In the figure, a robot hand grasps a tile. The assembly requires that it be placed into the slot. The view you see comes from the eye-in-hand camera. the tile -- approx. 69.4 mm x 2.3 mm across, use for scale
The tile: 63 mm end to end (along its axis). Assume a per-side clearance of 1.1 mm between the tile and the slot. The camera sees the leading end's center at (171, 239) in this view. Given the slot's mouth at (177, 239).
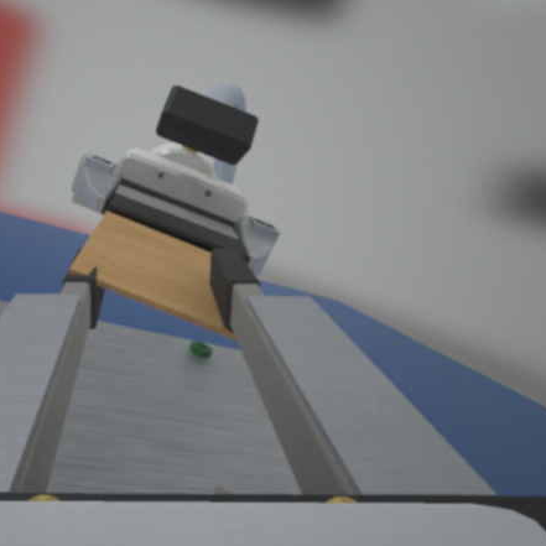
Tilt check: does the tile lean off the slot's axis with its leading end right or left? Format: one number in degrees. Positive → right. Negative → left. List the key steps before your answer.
Leading end at (171, 239)
50 mm back along its center line: (169, 291)
If it were straight, that would be at (176, 287)
The difference has a component of 7.4 px left
At about 2.82 px/mm, that's 7.4 / 2.82 = 2.6 mm
Its back end leans asin(2.6 / 50) = 3° that way, so its leading end points right
Answer: 3
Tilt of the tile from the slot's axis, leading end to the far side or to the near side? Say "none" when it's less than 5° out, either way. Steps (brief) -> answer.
Leading end at (171, 239)
50 mm back along its center line: (169, 291)
If it were straight, that would be at (176, 287)
The difference has a component of 2.7 px to the far side
At about 2.59 px/mm, that's 2.7 / 2.59 = 1.0 mm
Its back end leans asin(1.0 / 50) = 1° that way, so its leading end points to the near side
Answer: none
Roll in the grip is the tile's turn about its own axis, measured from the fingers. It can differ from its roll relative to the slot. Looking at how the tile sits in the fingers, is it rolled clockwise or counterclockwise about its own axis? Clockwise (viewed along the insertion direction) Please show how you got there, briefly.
Across its leading end, its midline runs from (107, 213) to (235, 265)
Square in the fingers, that would run from (103, 236) to (242, 242)
So it's rolled about 21° clockwise
Answer: Clockwise
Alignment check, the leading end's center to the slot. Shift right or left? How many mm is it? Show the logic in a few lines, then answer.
Leading end at (171, 239), slot at (177, 239)
Gap along the axis ≈ 4.8 mm
Pushed straight in, it lands at (171, 236)
Its miss has a component of 5.8 px left
Scale that way ≈ 2.0 px/mm
Offset = 5.8 / 2.0 = 2.9 mm
Answer: Right, 2.9 mm
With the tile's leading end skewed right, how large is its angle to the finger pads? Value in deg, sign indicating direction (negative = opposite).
5
